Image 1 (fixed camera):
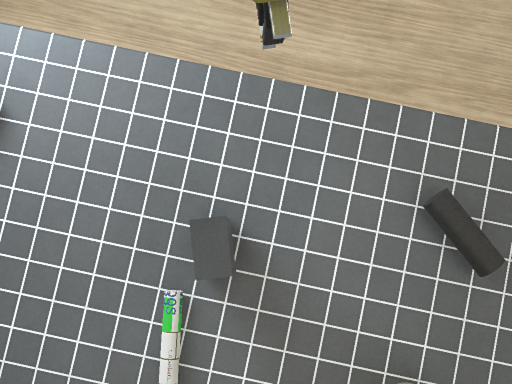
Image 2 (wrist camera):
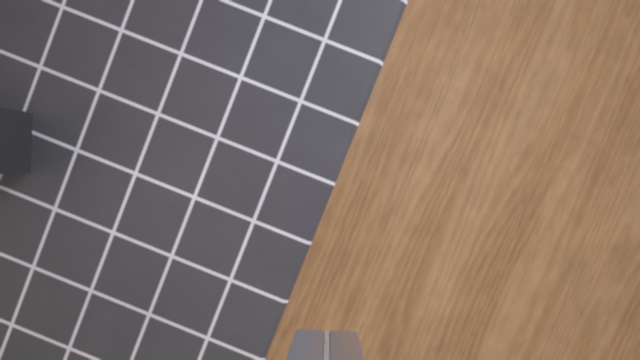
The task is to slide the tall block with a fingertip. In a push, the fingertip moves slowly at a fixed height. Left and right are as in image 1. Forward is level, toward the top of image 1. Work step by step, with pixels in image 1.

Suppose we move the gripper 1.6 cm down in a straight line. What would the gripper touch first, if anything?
Path of the gripper's tip: (267, 36) to (267, 43)
Height above the table: 5.5 cm to 3.9 cm
Nothing is in the way.
Answer: Nothing
